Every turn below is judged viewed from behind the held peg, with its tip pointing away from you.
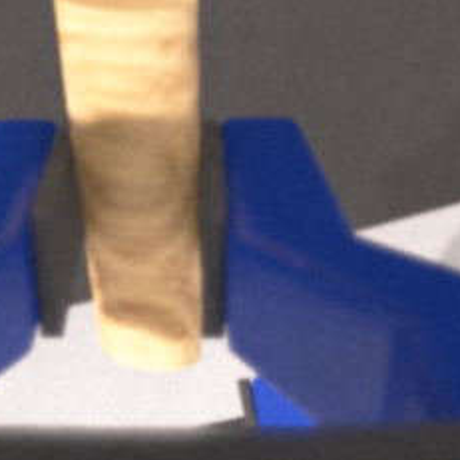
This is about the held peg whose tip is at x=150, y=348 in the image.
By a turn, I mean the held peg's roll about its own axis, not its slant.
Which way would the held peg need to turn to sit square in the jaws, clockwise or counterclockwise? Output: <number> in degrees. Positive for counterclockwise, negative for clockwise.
13
